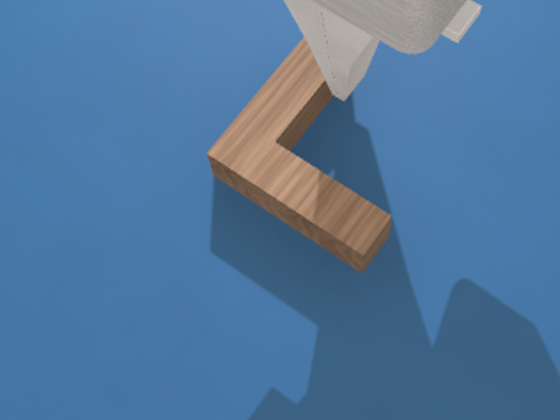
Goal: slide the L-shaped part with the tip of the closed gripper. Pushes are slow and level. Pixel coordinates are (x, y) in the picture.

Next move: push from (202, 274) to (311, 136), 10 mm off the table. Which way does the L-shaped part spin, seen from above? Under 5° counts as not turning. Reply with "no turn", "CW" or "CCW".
no turn
